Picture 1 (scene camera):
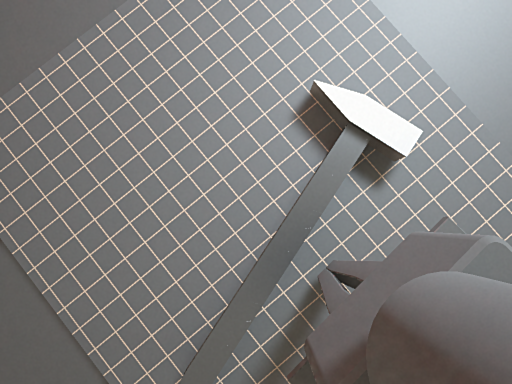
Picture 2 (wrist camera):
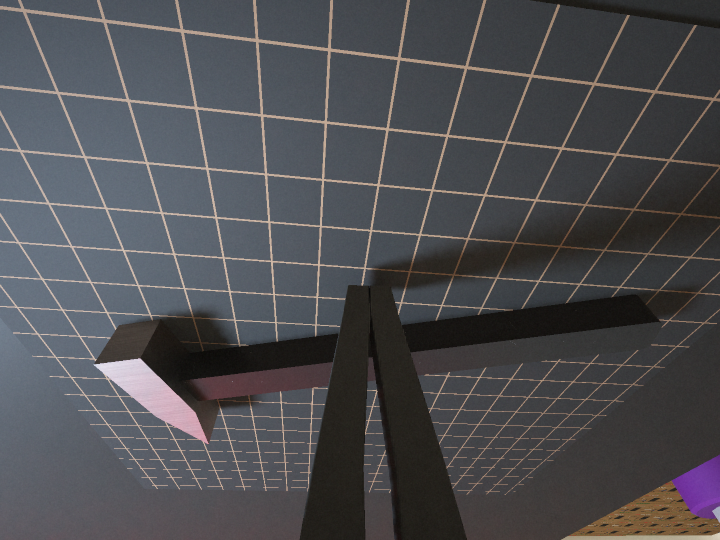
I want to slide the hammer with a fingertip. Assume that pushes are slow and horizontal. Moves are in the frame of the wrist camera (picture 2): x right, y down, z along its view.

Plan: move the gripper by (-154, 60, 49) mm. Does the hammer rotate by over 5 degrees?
Yes

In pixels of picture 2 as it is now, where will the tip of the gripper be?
(107, 391)

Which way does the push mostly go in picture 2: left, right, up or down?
left

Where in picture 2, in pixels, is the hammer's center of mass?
(202, 376)

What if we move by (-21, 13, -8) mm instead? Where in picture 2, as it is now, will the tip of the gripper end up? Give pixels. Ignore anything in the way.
(319, 328)

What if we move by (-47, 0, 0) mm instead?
(264, 296)

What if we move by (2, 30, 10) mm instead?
(371, 358)
